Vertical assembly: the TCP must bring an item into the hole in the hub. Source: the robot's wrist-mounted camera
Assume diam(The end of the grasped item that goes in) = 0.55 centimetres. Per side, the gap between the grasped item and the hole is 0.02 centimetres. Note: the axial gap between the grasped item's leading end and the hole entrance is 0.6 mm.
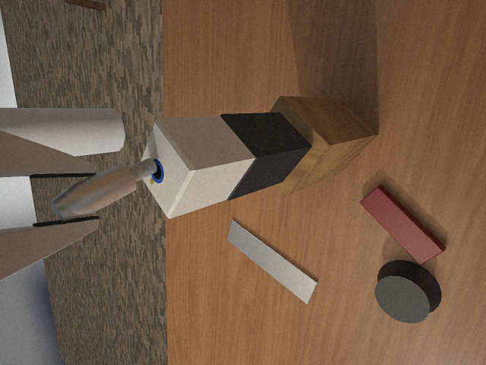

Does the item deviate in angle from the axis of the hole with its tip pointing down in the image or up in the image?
up
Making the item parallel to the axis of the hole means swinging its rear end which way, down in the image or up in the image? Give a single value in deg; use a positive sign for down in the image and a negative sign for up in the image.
-15
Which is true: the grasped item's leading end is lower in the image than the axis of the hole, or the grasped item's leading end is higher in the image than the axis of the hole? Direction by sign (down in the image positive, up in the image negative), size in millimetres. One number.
-2.6
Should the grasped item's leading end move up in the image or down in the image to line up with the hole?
down
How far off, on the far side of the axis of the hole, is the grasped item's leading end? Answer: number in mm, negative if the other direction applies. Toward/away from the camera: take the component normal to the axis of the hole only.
0.0
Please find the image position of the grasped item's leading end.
x=153, y=164
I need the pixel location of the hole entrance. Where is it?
x=156, y=171
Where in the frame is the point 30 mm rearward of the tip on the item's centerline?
x=68, y=205
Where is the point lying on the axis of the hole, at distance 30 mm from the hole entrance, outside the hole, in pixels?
x=63, y=188
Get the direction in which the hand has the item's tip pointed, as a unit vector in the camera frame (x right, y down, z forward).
[0.61, -0.44, 0.66]
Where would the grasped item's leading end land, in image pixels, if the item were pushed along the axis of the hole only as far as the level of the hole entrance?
x=155, y=164
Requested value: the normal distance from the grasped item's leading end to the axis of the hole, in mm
2.6 mm
